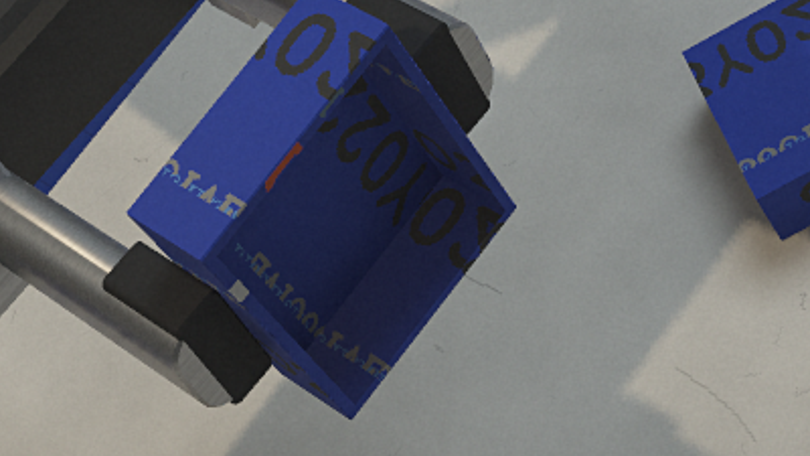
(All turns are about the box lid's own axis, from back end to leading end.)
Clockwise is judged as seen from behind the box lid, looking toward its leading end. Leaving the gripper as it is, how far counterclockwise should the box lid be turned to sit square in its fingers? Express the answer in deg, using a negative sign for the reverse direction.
3.4

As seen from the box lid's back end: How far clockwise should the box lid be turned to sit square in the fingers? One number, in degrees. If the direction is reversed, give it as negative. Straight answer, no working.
-3.4

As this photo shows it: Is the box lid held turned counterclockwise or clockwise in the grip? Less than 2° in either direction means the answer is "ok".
Counterclockwise
